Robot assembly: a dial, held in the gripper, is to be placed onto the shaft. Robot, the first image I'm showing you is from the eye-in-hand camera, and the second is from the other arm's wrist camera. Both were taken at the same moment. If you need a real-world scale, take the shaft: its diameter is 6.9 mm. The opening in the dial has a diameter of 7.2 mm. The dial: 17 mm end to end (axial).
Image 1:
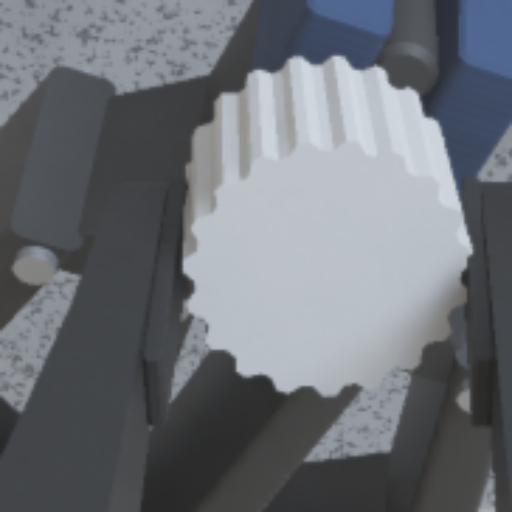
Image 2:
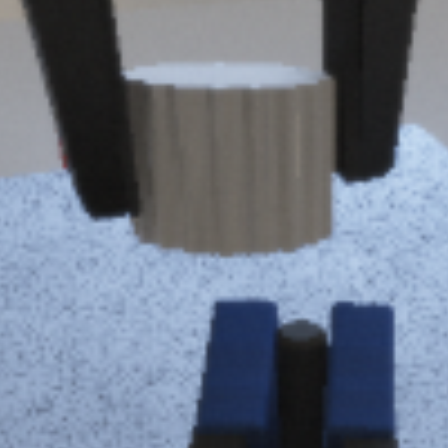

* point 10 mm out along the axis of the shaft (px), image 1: (404, 136)
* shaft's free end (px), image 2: (300, 329)
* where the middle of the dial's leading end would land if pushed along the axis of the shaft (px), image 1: (321, 80)
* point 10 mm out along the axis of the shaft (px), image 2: (298, 259)
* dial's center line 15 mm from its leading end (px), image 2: (228, 96)
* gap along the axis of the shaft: 15.5 mm
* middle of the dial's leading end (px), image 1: (317, 176)

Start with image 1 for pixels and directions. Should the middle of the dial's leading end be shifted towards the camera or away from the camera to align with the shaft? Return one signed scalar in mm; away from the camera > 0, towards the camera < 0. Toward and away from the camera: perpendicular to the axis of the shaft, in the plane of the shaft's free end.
-0.5

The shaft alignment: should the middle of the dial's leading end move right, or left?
right

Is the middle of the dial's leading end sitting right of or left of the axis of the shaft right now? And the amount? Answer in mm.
left, 7.9 mm

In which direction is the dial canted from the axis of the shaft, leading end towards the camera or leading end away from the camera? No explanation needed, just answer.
away

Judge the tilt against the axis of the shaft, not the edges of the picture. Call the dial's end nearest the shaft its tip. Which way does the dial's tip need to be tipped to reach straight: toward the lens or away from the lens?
Toward the lens, by 10°.

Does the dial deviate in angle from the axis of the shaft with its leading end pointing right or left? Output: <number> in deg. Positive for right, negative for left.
-5

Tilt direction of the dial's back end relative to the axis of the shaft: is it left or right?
right
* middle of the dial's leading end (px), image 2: (234, 230)
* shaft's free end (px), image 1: (403, 76)
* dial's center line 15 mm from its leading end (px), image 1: (326, 257)
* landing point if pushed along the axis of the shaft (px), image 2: (242, 342)
